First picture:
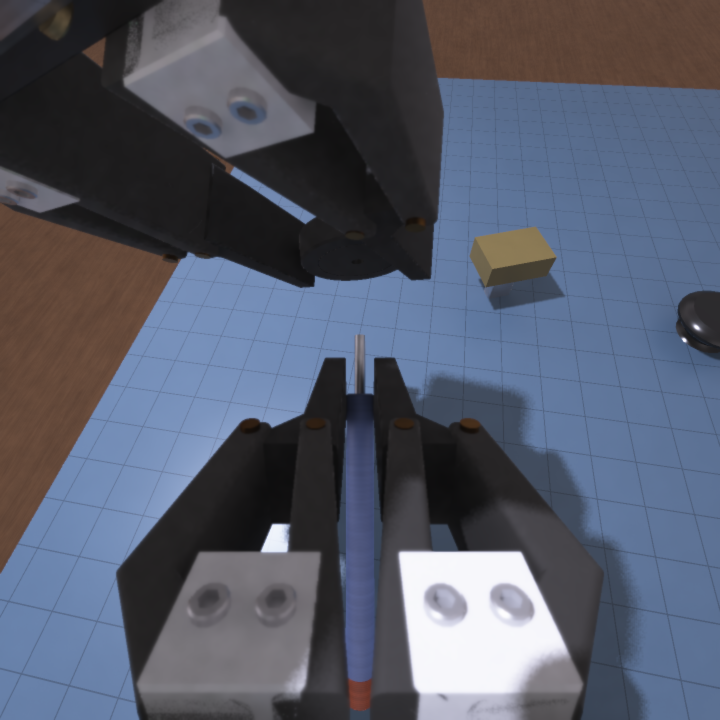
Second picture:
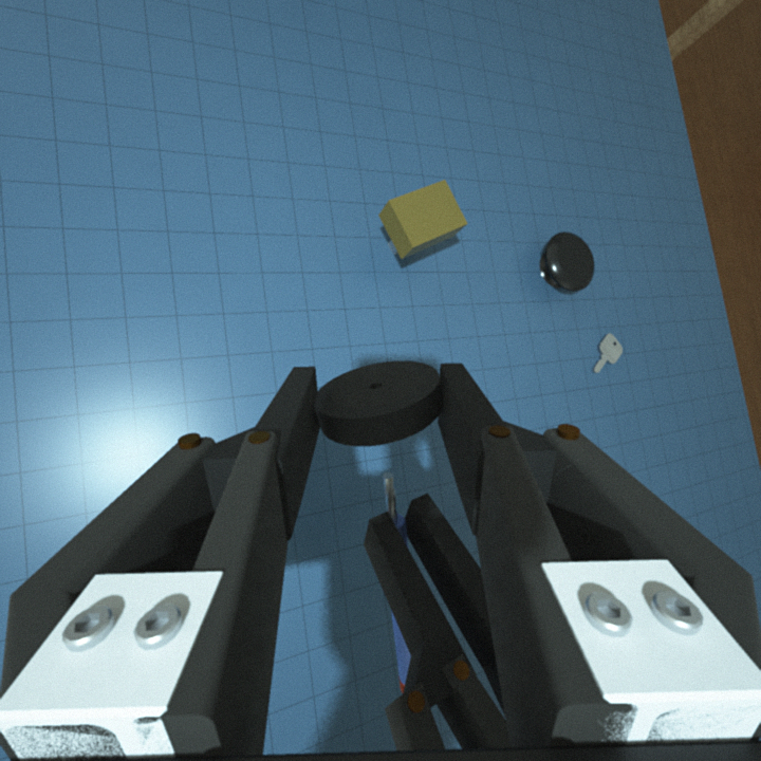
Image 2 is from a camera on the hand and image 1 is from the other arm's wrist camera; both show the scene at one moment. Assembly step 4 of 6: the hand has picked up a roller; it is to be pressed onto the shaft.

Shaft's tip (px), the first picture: (359, 335)
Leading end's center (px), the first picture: (357, 261)
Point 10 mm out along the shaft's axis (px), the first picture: (359, 309)
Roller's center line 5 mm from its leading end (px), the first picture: (356, 249)
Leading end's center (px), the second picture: (381, 412)
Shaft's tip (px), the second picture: (388, 475)
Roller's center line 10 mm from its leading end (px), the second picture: (375, 386)
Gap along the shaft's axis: 27.8 mm
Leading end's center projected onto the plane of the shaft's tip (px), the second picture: (388, 479)
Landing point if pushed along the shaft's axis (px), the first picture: (357, 334)
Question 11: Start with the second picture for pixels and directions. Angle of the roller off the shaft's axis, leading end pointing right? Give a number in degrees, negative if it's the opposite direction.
+6
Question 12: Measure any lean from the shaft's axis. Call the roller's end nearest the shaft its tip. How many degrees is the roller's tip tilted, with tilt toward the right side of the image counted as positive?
6°
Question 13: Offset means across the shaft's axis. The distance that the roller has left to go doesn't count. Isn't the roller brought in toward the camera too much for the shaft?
Yes
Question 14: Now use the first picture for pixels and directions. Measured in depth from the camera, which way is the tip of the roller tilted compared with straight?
Toward the camera
